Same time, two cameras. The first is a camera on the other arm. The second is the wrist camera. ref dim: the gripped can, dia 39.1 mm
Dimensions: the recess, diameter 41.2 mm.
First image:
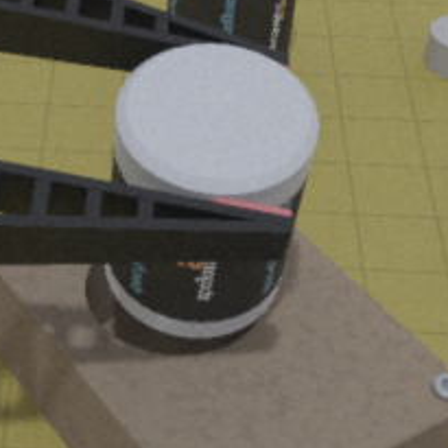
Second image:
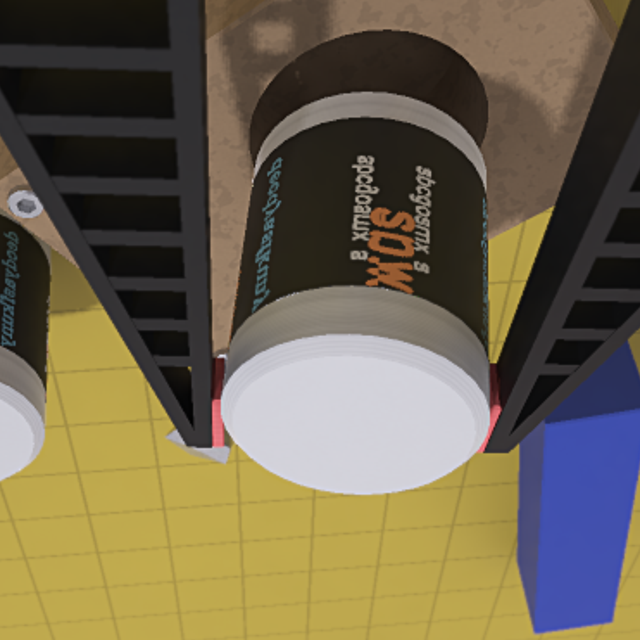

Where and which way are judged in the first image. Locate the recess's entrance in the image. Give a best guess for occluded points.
[174, 289]
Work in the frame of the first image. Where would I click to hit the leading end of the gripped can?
[191, 269]
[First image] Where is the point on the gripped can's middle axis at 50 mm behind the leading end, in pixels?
[216, 117]
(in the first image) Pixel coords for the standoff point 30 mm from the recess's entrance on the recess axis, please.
[183, 188]
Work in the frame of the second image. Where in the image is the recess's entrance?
[368, 133]
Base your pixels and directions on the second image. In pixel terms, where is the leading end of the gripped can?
[369, 176]
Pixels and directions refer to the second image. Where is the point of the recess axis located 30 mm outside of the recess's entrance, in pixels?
[394, 260]
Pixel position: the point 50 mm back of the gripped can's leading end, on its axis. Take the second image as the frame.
[353, 417]
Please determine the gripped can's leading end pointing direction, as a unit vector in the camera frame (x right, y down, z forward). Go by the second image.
[0.09, -0.82, 0.57]
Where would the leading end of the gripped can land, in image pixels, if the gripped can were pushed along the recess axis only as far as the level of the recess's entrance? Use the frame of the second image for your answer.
[364, 149]
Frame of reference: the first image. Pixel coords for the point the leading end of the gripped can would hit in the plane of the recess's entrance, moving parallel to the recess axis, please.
[189, 291]
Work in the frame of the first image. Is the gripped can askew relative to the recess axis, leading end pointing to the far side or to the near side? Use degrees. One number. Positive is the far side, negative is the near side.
10.2
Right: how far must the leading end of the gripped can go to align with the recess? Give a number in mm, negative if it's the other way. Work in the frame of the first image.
-3.4
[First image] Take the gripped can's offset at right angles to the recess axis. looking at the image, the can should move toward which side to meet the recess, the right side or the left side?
the left side
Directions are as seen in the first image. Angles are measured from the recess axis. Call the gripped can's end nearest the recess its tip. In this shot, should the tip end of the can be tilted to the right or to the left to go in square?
It should be tilted to the right.
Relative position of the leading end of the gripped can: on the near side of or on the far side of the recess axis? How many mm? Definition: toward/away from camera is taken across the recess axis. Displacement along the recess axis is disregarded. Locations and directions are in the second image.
Far side, 3.2 mm
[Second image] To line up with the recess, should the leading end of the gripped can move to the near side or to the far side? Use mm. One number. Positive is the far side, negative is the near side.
-3.2
